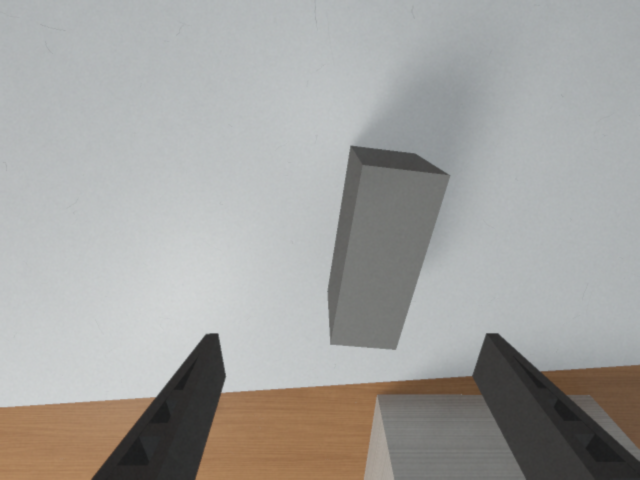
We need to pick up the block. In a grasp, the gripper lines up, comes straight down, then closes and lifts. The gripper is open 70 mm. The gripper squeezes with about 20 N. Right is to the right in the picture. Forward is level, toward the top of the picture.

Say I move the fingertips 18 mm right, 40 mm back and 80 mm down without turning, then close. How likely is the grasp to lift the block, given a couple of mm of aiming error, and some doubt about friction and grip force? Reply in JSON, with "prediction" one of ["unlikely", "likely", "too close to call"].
{"prediction": "likely"}

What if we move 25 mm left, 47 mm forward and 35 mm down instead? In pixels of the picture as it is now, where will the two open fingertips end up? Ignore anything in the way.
[148, 155] and [377, 157]

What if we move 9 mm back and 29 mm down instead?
[247, 313] and [435, 313]

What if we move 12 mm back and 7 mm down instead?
[234, 366] and [459, 366]

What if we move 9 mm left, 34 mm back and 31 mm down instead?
[233, 358] and [402, 357]

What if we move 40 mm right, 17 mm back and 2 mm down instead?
[365, 389] and [592, 388]

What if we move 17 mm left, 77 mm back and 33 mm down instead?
[228, 420] and [373, 419]

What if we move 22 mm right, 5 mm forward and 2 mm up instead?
[301, 345] and [567, 345]
